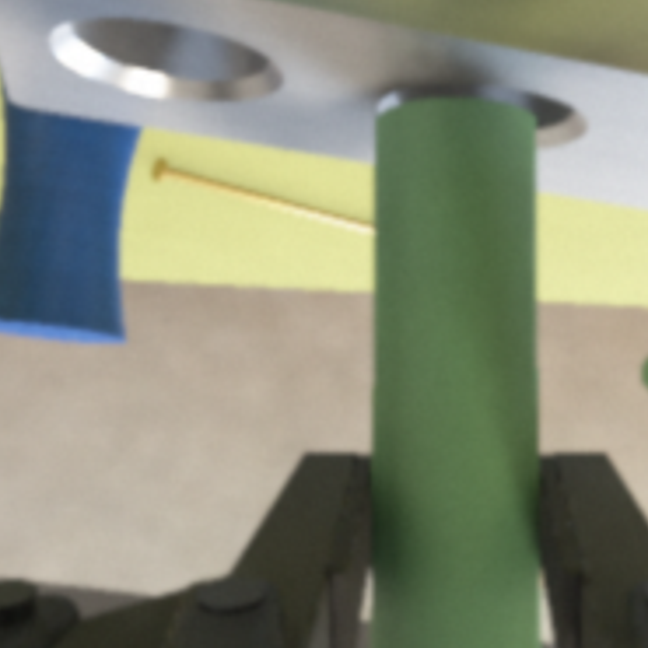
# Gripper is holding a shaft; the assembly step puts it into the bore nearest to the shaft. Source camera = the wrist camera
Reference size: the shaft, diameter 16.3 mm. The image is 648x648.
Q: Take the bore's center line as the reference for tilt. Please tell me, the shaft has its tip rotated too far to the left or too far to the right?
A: Too far to the left.

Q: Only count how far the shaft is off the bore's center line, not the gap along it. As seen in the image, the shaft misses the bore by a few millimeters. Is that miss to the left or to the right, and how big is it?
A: To the left, 3 mm

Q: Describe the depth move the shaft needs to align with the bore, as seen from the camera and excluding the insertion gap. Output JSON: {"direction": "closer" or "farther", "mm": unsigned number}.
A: {"direction": "farther", "mm": 4}

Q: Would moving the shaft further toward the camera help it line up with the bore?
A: No
